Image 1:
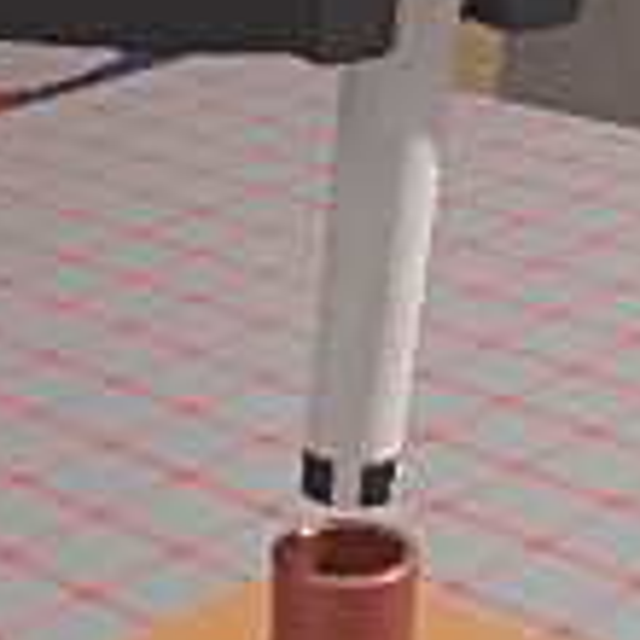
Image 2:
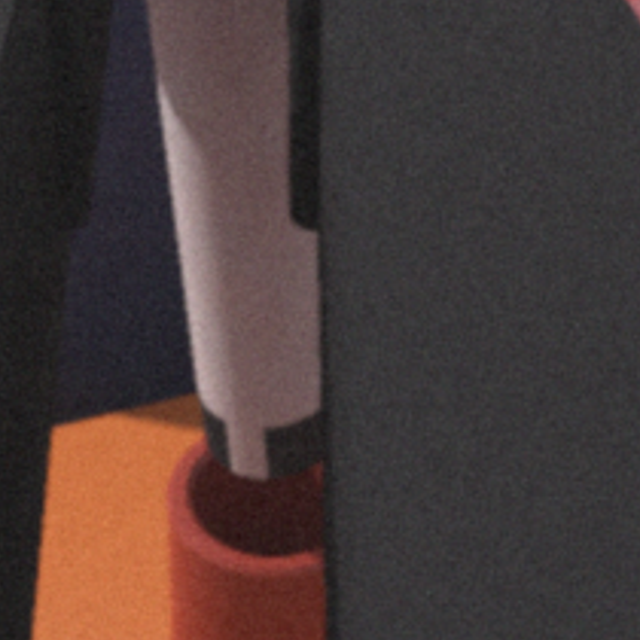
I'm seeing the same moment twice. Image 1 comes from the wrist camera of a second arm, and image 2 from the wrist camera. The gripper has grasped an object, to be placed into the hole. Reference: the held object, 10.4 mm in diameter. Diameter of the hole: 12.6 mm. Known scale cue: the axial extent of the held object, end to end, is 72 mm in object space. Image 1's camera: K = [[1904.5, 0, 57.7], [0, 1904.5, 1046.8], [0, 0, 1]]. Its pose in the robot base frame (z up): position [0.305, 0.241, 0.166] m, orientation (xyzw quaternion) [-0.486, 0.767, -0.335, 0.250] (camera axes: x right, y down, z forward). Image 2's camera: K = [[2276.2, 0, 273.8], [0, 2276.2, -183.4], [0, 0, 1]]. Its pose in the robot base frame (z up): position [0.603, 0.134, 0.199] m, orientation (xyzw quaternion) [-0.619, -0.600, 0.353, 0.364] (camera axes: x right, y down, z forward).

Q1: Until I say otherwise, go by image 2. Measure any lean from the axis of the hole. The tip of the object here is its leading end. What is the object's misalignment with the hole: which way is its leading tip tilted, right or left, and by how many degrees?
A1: Right, 5 degrees
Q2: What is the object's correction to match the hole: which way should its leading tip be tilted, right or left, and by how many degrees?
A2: Left, 5 degrees
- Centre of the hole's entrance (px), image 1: x=345, y=548
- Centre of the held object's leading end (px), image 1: x=346, y=489
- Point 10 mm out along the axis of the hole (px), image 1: x=349, y=462
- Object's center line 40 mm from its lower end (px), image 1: x=394, y=88
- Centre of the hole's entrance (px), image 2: x=273, y=490
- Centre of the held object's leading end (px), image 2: x=273, y=428
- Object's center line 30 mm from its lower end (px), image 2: x=236, y=106
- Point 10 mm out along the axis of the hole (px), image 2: x=273, y=392
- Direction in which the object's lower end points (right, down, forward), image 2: [0.08, 0.87, 0.48]
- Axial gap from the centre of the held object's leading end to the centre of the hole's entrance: 6.8 mm
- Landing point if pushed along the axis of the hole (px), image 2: x=273, y=493
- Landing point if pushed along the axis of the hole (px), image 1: x=344, y=547
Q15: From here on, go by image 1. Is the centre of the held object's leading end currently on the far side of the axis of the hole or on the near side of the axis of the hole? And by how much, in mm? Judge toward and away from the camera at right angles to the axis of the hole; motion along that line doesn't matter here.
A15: Far side, 0.3 mm
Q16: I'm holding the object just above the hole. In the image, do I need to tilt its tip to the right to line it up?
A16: Yes
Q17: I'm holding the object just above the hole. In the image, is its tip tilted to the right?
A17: No
